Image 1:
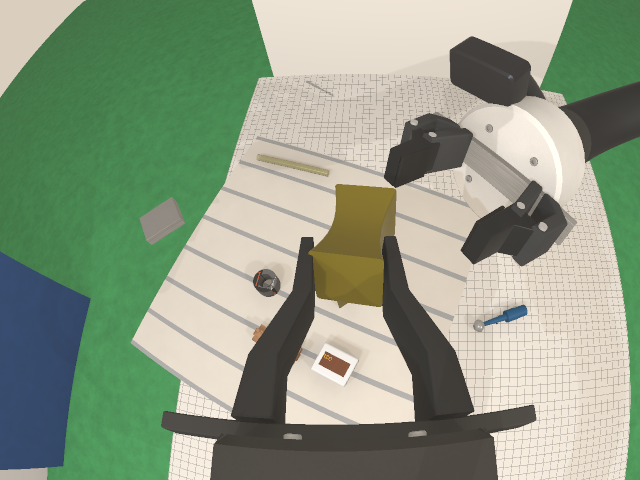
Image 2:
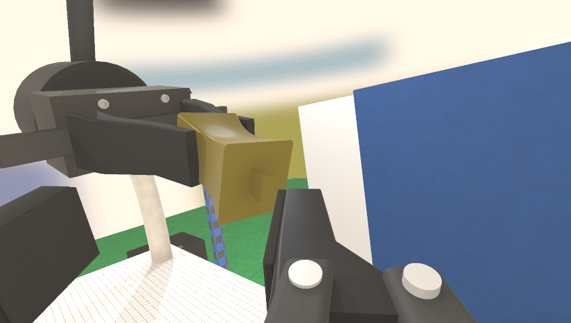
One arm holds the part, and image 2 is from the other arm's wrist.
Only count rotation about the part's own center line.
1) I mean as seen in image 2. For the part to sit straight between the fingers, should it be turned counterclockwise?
Yes
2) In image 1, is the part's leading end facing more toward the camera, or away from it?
Away
